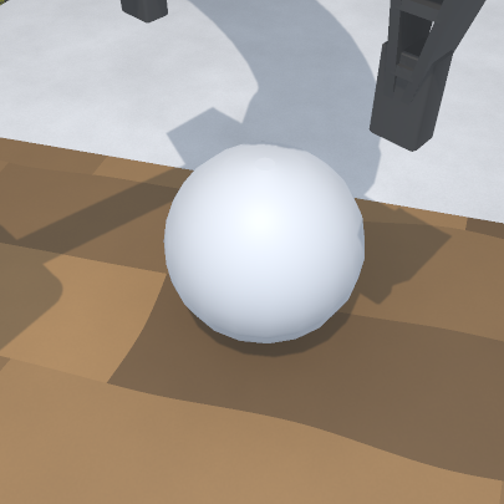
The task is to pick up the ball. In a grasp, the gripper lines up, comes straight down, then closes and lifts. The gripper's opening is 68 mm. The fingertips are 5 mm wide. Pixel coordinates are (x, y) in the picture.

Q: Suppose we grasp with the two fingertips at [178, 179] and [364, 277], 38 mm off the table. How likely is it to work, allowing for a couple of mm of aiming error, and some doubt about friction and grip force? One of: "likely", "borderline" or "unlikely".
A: borderline
